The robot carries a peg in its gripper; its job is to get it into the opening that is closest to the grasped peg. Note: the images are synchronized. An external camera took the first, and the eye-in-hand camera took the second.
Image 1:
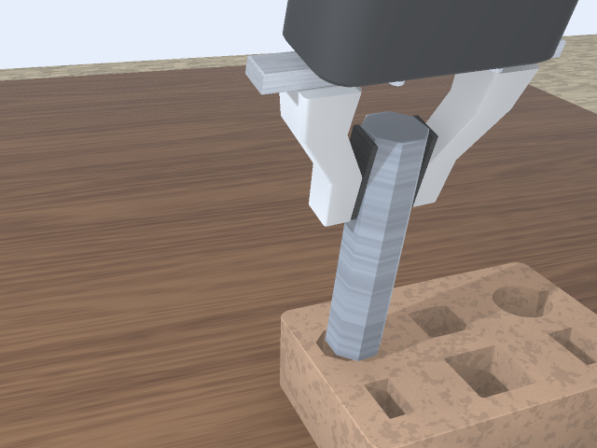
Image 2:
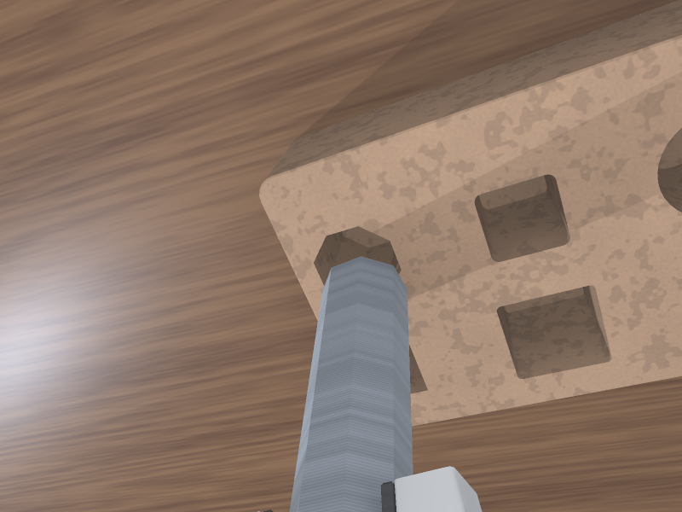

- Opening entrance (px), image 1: (345, 343)
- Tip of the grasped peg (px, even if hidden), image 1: (353, 340)
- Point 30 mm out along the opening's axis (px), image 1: (349, 276)
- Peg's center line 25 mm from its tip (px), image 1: (363, 290)
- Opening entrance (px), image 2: (357, 266)
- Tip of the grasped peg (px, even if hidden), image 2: (364, 289)
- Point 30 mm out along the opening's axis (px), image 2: (340, 333)
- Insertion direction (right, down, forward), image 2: [0.14, -0.47, 0.87]
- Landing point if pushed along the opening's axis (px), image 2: (366, 281)
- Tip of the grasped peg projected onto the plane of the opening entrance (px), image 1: (352, 349)
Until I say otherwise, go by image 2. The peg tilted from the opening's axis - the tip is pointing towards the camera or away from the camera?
Towards
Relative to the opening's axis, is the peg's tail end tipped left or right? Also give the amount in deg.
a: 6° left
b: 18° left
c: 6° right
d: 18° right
c
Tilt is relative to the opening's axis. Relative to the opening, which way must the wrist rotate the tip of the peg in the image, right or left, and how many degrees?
Right, 6 degrees
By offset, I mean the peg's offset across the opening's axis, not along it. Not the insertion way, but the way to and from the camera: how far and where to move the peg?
3.7 mm closer to the camera
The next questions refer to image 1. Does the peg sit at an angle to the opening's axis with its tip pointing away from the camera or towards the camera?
Away
